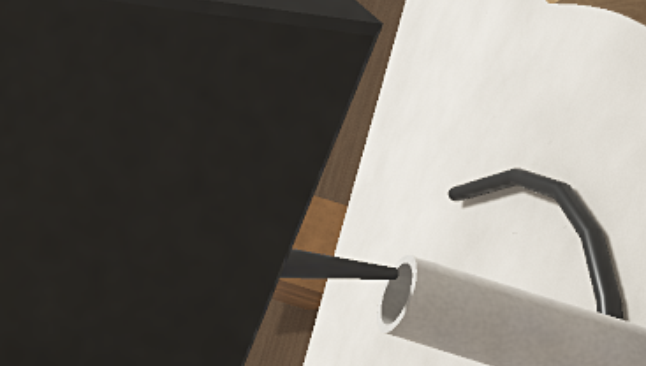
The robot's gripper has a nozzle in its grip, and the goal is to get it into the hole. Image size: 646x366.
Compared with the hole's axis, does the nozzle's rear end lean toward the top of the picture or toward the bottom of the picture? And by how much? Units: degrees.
11 deg down
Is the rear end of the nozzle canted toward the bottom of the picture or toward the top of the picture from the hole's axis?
down
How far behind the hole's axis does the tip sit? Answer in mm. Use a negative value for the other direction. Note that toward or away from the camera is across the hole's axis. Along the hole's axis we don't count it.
-1.6
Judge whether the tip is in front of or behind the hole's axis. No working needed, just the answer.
in front
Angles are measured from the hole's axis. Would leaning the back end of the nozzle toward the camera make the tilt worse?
Yes
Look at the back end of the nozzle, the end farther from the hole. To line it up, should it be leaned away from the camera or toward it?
Away
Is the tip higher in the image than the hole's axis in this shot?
yes
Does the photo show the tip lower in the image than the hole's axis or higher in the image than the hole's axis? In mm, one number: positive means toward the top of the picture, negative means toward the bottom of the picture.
2.8
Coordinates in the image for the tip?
(395, 273)
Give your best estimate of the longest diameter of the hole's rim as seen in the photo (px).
65
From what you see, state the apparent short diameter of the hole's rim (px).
24
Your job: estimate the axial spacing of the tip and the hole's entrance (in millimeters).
1.7
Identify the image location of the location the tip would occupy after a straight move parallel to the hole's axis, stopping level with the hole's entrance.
(406, 277)
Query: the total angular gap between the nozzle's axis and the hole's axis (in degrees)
17
